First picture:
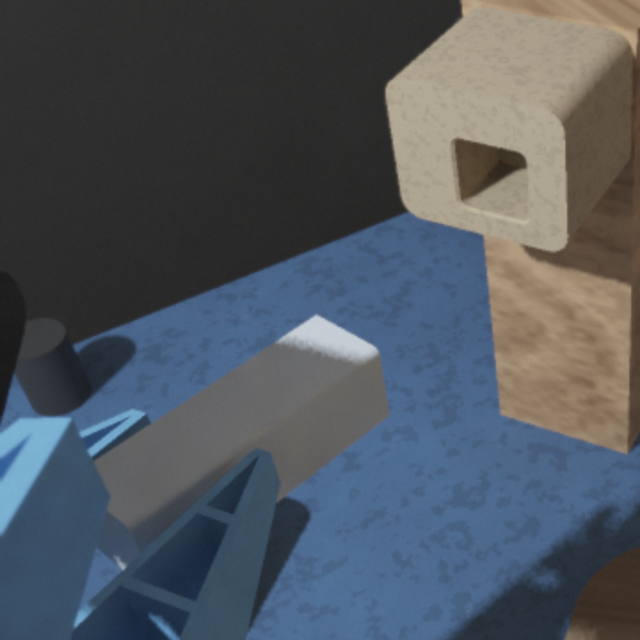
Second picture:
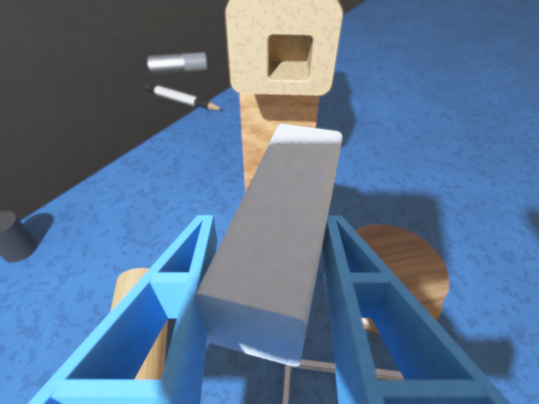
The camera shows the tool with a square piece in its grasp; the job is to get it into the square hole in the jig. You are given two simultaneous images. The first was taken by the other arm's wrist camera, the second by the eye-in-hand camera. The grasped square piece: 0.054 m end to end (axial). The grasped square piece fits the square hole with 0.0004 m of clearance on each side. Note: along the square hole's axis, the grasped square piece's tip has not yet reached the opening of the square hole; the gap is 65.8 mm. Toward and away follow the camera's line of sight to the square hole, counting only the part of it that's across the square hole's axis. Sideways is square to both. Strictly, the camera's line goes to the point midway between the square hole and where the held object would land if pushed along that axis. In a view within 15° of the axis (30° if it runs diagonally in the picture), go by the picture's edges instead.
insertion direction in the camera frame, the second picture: [0.03, -0.71, 0.70]
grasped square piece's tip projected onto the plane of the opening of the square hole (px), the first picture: x=505, y=188
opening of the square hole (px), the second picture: x=289, y=59
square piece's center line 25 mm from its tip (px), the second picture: x=287, y=215
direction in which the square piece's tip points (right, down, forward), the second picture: [0.26, -0.66, 0.71]
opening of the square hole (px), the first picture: x=491, y=182

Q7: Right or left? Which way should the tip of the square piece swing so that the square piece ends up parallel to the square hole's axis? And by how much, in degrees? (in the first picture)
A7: left, 12 deg

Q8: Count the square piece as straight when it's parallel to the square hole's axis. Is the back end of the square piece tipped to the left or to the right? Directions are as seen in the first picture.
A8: left
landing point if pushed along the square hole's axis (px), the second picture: x=298, y=61
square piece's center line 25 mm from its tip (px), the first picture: x=249, y=439
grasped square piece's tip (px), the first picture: x=351, y=366
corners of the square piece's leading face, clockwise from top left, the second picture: x=276, y=123, x=343, y=132, x=333, y=184, x=275, y=175
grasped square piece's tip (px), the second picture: x=306, y=155

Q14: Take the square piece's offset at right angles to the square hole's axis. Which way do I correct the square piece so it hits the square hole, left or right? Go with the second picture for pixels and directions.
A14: left

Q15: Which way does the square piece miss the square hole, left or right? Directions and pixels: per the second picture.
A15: right

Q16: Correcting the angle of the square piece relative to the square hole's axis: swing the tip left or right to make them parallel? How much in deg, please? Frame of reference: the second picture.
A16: left, 13 deg
